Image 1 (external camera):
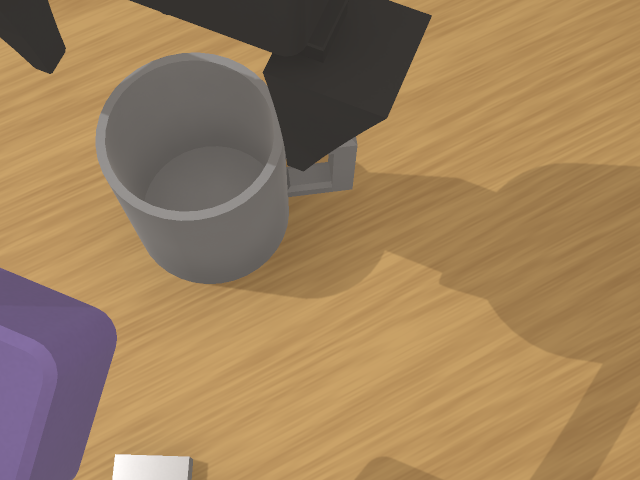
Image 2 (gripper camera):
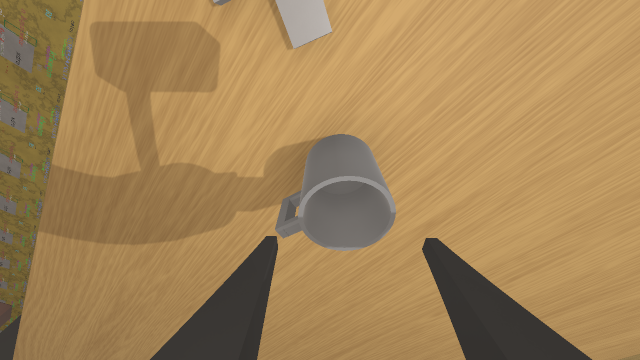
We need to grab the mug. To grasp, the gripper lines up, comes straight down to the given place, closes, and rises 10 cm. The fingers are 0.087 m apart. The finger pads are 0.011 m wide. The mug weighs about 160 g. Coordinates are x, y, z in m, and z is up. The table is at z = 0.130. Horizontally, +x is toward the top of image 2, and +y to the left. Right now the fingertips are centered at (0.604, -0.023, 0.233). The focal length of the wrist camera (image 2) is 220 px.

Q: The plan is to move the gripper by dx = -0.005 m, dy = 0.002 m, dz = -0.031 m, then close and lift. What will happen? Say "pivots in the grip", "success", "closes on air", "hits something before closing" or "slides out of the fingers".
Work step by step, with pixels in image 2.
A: Open fingertips: (282, 214) and (402, 215)
Their height above the table: 0.072 m
Way in: clear.
The fingers overlap it by 0.004 m from their tips.
Width at the pads: 0.067 m
Once gripped, the pads press on it head-on.
Weight: about 160 g
Center of mass: (335, 187), 0.009 m horizontally from the middle of where it's gripped
The pads can hold that.
Answer: success
